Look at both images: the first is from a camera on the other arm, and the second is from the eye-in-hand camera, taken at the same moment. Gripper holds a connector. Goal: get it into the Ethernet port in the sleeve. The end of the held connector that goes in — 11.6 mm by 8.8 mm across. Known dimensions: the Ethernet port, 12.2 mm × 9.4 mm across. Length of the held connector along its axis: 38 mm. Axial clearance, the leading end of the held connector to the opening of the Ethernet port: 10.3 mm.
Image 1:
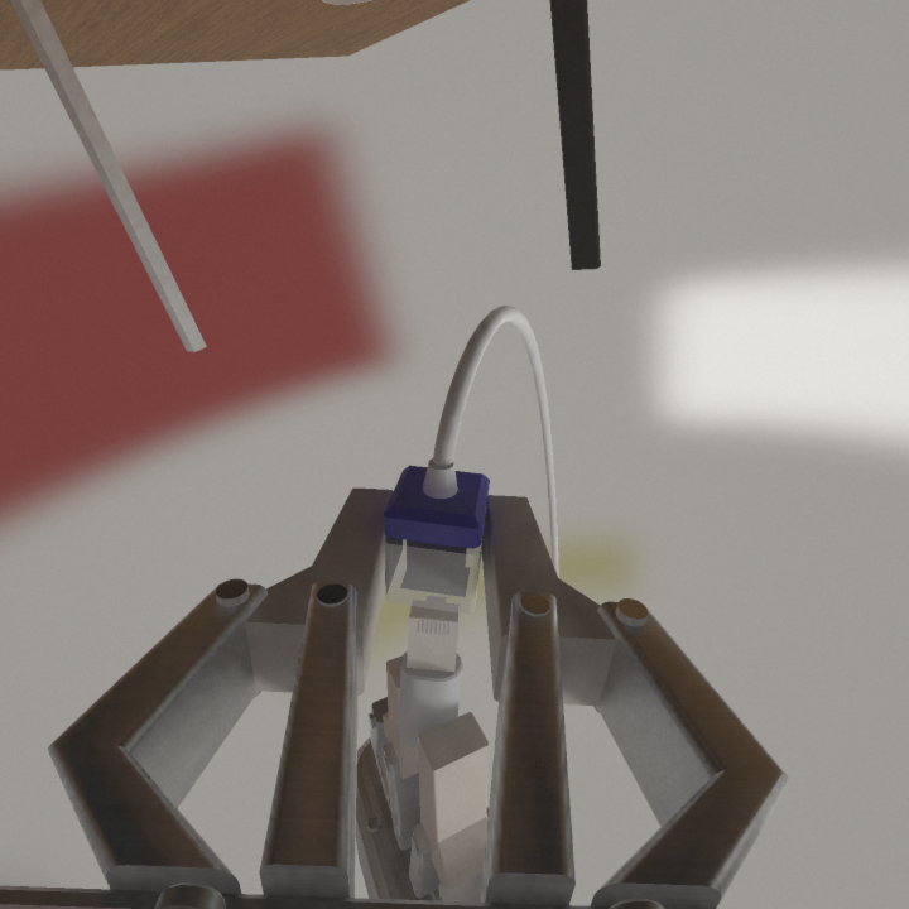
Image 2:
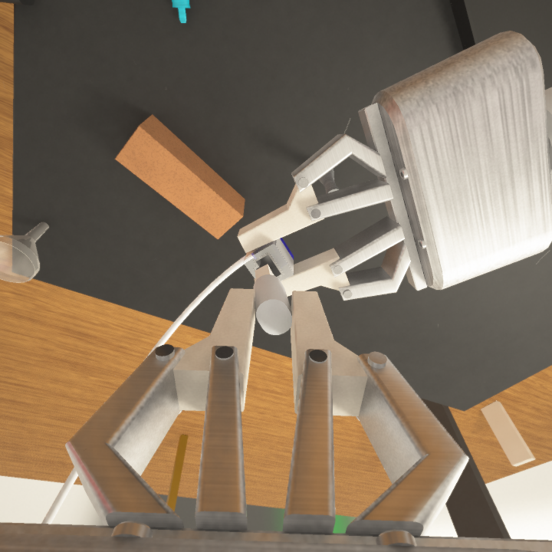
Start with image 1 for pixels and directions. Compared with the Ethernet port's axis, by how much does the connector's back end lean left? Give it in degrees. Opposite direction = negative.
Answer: +1
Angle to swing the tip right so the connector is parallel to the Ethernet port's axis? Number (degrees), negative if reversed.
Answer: -1
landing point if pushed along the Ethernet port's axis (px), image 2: (268, 268)
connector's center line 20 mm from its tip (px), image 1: (430, 676)
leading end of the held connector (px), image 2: (267, 277)
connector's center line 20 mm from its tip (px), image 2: (270, 295)
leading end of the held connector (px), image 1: (435, 610)
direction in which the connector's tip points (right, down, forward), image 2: [-0.09, -0.36, 0.93]
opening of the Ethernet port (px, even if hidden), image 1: (436, 577)
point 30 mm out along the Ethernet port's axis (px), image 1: (432, 665)
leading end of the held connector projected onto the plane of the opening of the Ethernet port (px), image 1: (436, 577)
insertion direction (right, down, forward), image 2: [0.05, -0.44, 0.90]
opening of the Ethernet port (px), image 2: (268, 267)
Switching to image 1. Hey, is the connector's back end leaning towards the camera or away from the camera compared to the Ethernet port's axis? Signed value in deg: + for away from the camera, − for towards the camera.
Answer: -9
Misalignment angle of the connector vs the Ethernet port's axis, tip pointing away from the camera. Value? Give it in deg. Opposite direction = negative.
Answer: +9
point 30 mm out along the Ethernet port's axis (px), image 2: (263, 298)
